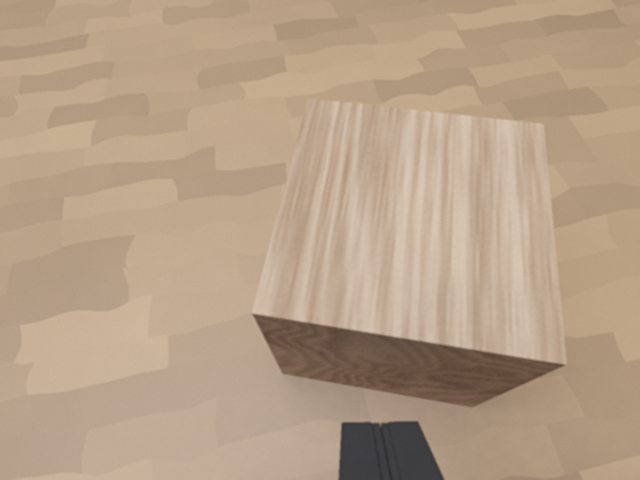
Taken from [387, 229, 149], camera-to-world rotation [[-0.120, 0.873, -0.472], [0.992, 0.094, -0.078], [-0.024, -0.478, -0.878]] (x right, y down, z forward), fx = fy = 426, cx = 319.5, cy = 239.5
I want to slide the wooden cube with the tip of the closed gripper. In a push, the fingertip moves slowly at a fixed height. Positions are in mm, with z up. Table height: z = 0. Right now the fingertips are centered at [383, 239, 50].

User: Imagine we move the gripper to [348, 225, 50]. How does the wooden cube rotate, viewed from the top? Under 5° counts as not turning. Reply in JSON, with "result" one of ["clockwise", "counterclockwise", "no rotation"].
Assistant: {"result": "clockwise"}
